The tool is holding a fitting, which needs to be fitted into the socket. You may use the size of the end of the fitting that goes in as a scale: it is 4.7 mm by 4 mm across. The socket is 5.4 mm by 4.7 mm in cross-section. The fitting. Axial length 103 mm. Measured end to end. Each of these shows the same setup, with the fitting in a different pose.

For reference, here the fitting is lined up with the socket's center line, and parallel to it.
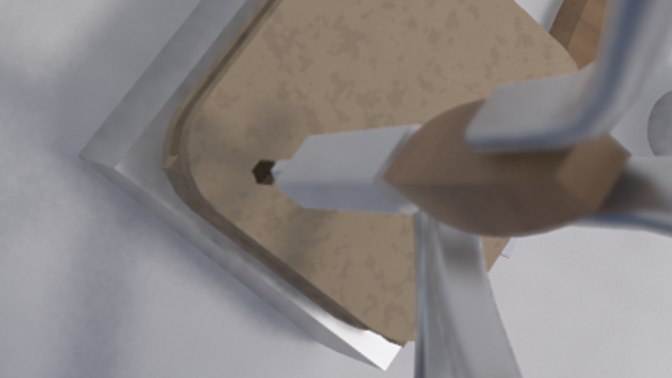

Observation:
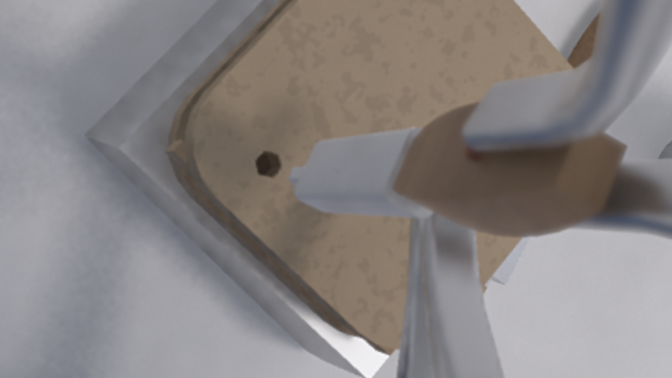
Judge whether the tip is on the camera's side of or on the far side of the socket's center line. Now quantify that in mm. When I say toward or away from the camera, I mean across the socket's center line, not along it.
3 mm to the far side
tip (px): (300, 177)

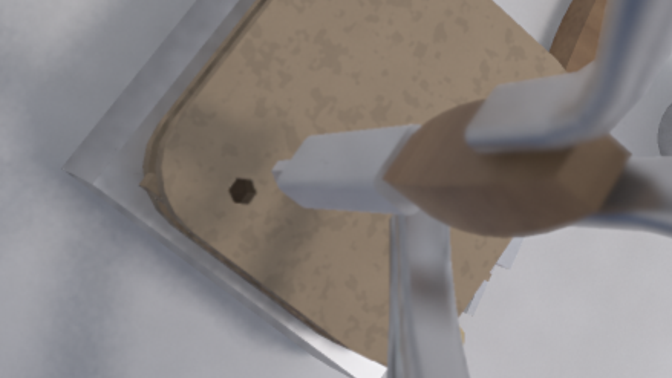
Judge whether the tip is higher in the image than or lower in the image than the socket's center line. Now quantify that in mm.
4 mm higher
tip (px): (283, 172)

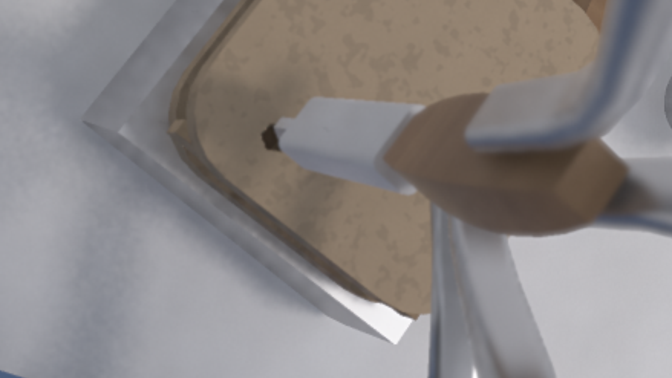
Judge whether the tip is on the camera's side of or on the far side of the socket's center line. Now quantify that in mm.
1 mm to the far side
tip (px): (285, 128)
